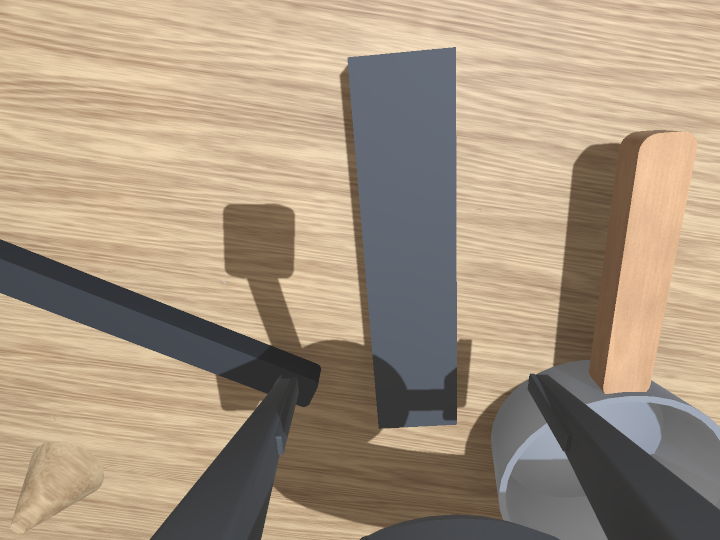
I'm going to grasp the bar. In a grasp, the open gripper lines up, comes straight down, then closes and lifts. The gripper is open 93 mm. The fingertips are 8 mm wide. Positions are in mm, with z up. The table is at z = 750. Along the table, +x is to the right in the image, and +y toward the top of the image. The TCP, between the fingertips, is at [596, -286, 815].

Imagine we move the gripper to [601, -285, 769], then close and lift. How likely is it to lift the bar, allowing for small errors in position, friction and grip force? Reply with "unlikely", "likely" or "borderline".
borderline
